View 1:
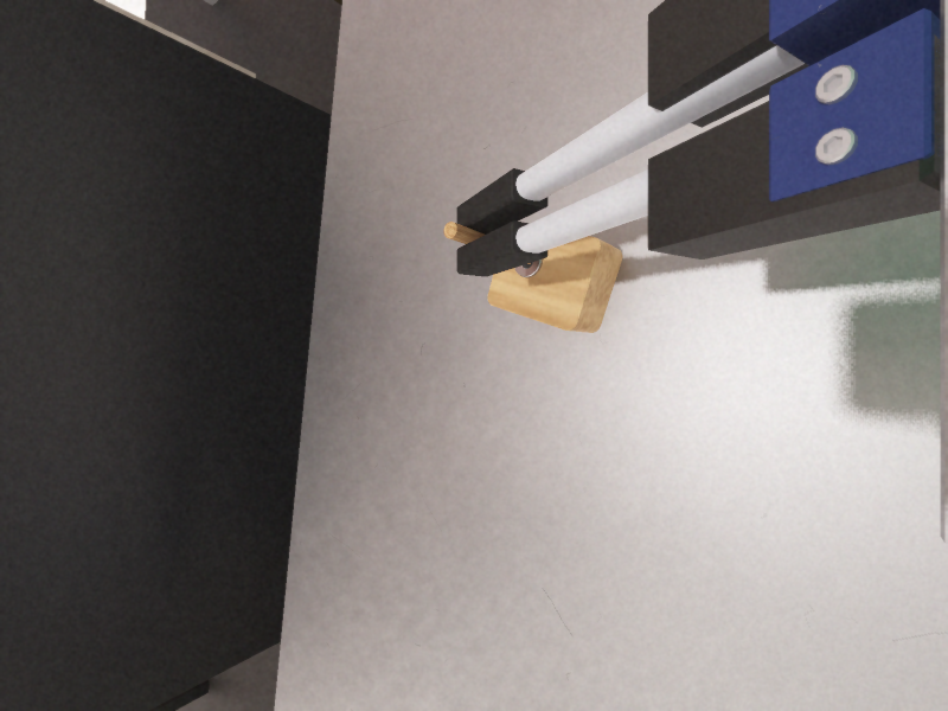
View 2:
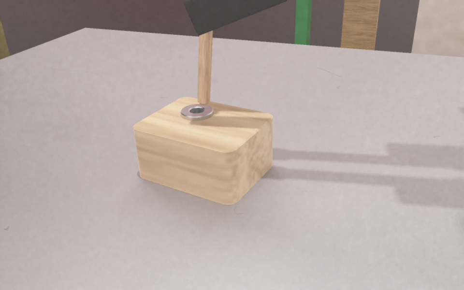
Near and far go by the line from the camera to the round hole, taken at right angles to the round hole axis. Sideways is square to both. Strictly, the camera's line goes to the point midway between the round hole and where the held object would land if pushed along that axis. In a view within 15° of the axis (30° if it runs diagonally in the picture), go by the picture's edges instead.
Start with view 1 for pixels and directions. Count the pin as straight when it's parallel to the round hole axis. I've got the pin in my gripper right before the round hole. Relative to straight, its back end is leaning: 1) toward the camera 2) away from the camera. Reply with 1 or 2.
1
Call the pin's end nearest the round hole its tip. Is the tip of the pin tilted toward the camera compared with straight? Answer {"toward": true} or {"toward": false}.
{"toward": false}
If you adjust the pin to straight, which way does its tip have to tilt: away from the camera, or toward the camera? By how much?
Toward the camera, 6 degrees
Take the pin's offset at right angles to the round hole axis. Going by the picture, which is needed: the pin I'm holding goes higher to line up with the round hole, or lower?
lower
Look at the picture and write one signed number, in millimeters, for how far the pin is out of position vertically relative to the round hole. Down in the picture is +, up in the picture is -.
-1.2 mm
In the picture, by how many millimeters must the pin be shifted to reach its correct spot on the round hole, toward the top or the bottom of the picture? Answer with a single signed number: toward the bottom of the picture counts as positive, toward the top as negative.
+1.2 mm
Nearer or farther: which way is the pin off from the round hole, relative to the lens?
Nearer
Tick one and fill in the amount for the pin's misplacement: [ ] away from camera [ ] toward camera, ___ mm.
Toward camera, 3.2 mm
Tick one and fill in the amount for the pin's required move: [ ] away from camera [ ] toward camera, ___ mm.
Away from camera, 3.2 mm
